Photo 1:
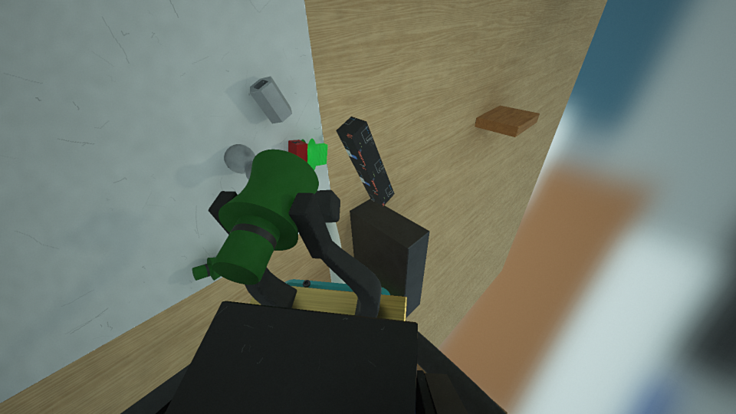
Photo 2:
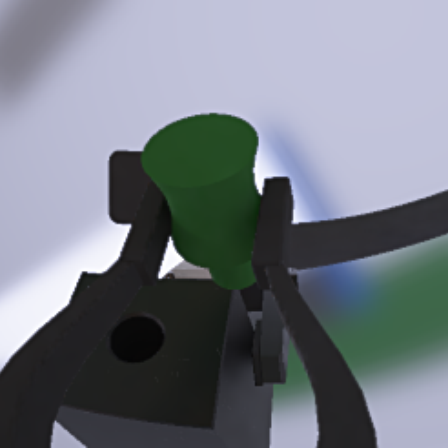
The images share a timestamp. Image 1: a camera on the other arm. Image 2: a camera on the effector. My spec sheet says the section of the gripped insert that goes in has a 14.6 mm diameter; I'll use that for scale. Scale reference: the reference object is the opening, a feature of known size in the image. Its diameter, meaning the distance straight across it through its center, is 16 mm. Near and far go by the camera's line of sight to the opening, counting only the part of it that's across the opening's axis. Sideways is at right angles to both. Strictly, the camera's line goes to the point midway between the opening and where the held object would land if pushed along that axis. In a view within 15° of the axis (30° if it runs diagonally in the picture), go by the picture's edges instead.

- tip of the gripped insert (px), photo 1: [235, 274]
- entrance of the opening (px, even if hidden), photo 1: [333, 337]
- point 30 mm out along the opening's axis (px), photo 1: [352, 254]
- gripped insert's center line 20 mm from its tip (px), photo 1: [262, 221]
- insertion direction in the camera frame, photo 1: [-0.15, 0.75, -0.65]
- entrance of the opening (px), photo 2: [135, 337]
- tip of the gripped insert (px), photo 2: [236, 270]
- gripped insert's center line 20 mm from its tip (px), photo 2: [220, 220]
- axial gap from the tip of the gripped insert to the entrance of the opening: 9.2 mm
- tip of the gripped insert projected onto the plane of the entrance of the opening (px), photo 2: [243, 289]
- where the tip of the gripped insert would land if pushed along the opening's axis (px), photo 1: [220, 304]
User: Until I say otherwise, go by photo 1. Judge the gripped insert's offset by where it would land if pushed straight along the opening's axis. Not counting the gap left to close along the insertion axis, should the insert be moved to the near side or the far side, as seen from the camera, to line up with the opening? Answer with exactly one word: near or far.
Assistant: far
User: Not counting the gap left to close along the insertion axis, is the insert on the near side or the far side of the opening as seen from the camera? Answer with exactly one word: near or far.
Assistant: near
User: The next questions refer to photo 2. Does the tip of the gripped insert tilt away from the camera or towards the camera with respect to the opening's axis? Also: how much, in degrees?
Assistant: 0 deg
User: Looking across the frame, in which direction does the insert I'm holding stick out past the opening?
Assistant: To the right.
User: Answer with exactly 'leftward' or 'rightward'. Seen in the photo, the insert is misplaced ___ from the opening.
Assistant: rightward
